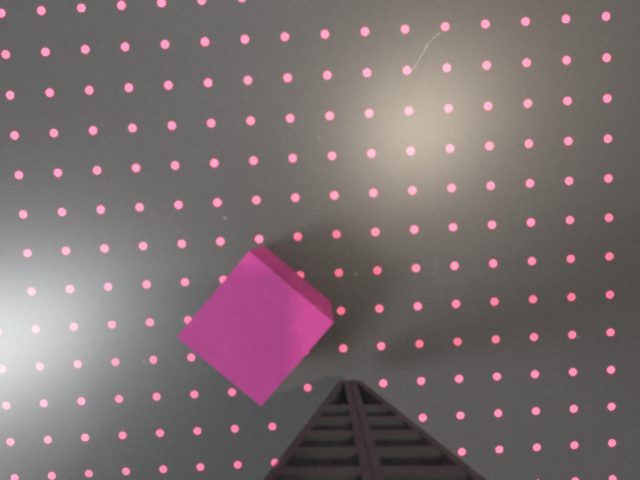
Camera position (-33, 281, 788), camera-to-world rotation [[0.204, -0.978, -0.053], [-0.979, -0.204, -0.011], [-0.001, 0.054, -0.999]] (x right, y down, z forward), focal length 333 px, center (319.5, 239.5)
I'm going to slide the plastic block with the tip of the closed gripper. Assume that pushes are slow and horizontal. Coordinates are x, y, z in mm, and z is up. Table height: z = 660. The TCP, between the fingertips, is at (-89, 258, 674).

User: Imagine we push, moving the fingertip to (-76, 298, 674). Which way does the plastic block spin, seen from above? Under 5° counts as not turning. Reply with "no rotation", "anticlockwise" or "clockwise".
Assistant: clockwise

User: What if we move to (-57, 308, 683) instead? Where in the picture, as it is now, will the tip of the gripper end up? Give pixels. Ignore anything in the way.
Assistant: (221, 278)

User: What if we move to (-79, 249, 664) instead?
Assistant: (377, 355)

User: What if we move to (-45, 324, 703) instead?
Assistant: (147, 230)

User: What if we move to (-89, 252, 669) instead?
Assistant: (365, 386)

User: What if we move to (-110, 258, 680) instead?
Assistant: (338, 457)
